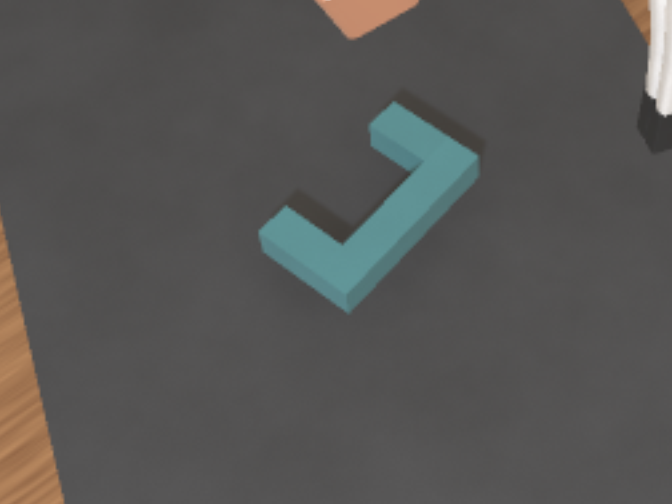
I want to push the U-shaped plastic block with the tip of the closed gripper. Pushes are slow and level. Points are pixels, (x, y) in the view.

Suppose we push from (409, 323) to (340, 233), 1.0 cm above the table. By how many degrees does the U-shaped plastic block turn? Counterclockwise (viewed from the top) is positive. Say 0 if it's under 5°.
-29

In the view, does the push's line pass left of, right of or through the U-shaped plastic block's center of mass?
Left of it

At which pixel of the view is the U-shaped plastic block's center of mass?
(382, 210)

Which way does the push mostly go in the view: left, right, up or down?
up
